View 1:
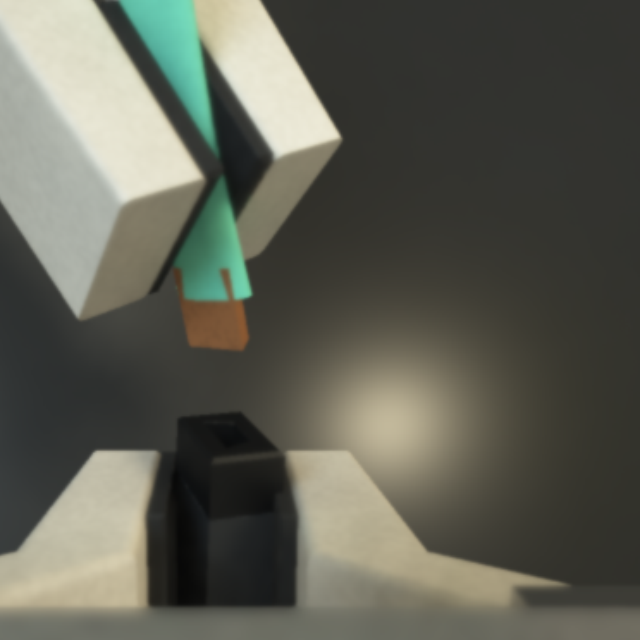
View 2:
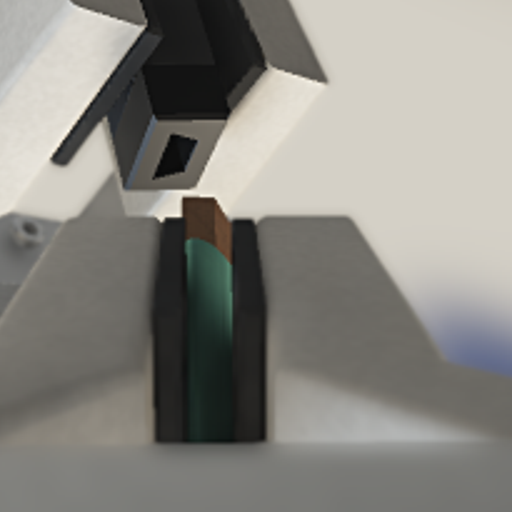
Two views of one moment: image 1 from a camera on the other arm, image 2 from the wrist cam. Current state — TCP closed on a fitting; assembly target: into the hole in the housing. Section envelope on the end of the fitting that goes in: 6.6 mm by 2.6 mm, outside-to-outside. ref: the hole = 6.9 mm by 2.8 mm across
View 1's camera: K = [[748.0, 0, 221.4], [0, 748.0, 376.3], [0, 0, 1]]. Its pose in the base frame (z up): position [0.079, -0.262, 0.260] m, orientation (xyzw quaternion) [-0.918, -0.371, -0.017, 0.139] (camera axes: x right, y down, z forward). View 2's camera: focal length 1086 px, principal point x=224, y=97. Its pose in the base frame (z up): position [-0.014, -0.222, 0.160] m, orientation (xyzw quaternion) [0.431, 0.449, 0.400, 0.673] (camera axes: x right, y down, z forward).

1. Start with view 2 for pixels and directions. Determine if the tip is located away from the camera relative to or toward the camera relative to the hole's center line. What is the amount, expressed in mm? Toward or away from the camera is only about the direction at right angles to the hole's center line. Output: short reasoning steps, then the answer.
View 2: tip at x=209, y=213, hole at x=176, y=156
View 1: tip at x=223, y=343, hole at x=228, y=432
Let g be the gap along the axis, d the offset away from view 2's camera, and s the offset to the right in view 2
s ≈ 1.4 mm
In view 2 it looks 5.3 mm out along the axis: 0.83 g + 0.55 d = 5.3
In view 1 it looks 8.7 mm out along the axis: 0.93 g - 0.27 d + 0.26 s = 8.7
Solving: g = 8.2 mm, d = -2.7 mm
Answer: Toward, 2.7 mm
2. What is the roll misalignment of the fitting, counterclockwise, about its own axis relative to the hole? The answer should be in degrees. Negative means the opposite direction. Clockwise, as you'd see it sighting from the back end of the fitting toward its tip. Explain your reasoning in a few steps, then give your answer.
Across its tip, its midline runs from x=195, y=216 to x=223, y=210
Matched to the hole, that would run from x=194, y=211 to x=223, y=215
So it's rolled about 36° counterclockwise
Answer: +36
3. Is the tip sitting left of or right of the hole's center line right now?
Right
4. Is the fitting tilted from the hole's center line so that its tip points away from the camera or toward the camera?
Away
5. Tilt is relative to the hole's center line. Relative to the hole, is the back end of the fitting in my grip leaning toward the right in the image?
No
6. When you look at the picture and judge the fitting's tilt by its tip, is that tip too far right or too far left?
The tip is too far right.
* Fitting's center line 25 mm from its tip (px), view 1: x=170, y=74
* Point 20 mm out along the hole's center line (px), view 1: x=236, y=226
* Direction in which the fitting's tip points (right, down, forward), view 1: [0.18, 0.90, 0.39]
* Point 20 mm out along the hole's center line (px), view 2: x=230, y=357
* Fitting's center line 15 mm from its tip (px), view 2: x=210, y=378
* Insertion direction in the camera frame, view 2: [-0.24, -0.77, 0.59]
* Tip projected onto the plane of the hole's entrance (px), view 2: x=187, y=136
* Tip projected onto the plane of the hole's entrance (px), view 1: x=220, y=421
